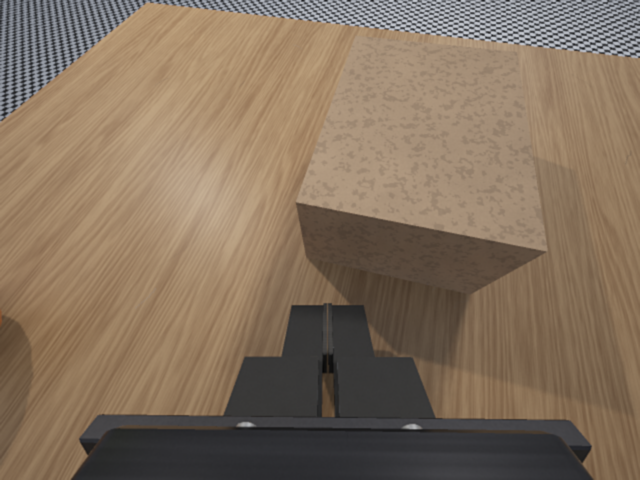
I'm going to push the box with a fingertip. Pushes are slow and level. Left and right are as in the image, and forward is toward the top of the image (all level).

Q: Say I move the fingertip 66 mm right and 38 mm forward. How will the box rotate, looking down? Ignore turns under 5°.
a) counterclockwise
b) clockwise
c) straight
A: a

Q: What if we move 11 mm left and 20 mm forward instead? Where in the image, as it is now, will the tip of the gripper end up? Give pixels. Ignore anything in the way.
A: (303, 267)

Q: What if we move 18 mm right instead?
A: (368, 311)

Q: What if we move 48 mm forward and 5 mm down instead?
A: (326, 221)
